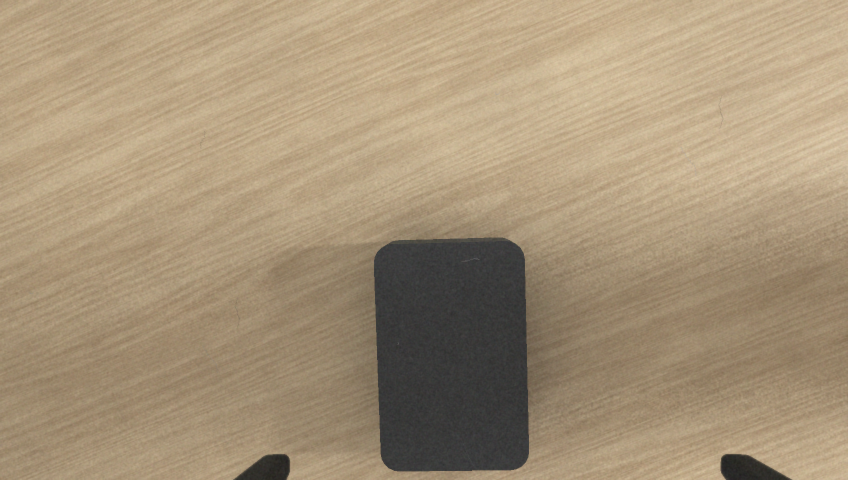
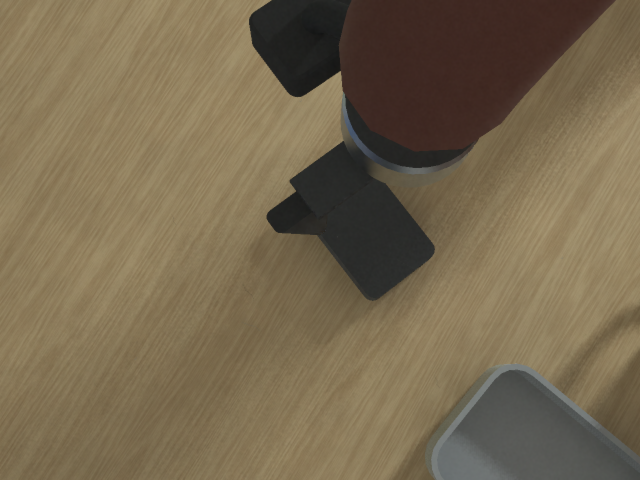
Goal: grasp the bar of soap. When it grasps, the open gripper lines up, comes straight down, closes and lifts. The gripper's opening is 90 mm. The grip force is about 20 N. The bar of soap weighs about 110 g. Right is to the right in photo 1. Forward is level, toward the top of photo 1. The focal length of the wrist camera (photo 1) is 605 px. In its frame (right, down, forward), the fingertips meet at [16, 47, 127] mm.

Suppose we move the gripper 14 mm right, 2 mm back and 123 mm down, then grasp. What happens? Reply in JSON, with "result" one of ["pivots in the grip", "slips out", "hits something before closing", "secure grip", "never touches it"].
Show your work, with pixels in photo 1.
Open fingertips: [402, 343] and [622, 341]
Their height above the table: 10 mm
Way in: a finger hits the bar of soap at [387, 357].
Answer: {"result": "hits something before closing"}
